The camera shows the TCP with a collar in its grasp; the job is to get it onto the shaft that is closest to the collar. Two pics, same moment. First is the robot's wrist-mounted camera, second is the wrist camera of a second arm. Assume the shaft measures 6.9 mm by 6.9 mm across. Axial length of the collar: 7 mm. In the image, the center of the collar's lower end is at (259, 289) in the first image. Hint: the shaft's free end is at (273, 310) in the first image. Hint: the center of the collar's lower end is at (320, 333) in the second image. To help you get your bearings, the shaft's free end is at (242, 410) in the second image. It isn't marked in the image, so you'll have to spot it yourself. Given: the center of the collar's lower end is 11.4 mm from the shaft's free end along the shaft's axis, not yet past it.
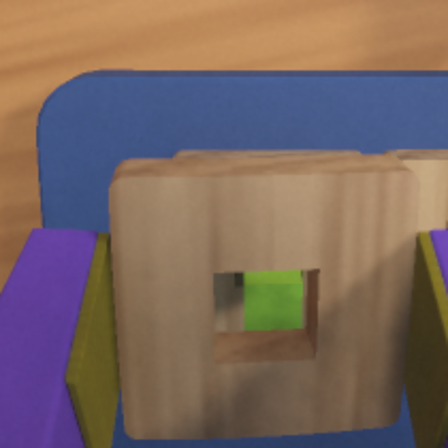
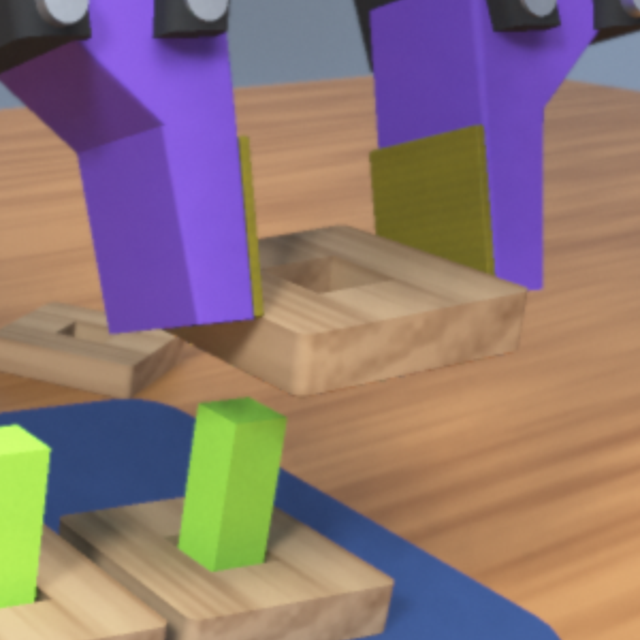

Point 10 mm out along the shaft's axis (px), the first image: (276, 350)
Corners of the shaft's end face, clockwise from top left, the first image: (244, 284), (302, 283), (301, 334), (244, 335)
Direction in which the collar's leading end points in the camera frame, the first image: [-0.08, -0.13, 0.99]
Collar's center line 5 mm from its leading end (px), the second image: (324, 288)
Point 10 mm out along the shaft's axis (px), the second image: (255, 325)
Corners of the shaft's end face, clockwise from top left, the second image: (198, 403), (248, 396), (287, 417), (236, 424)
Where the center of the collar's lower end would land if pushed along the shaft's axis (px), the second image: (302, 433)
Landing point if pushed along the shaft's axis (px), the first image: (257, 248)
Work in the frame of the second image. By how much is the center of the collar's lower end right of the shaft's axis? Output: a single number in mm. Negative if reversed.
6.7
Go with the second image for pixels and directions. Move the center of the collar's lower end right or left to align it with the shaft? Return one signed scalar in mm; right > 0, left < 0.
-6.7
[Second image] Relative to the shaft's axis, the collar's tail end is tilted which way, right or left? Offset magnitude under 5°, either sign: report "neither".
neither
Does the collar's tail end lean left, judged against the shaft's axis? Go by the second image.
Yes
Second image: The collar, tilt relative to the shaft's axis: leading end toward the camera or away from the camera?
Away
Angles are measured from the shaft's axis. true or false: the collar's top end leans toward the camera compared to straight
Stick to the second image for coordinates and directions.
true
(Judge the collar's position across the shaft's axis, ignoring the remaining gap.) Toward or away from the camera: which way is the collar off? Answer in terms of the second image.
Toward the camera
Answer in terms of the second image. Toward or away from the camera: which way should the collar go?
Away from the camera
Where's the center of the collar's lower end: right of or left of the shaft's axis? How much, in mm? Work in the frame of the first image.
Left, 1.3 mm
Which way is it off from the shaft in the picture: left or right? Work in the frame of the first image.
Left
